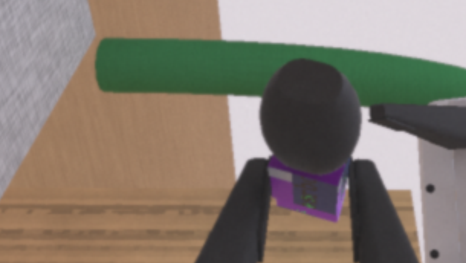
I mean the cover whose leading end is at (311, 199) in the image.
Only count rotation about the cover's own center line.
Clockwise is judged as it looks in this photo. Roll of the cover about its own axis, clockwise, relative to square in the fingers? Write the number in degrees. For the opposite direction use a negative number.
16
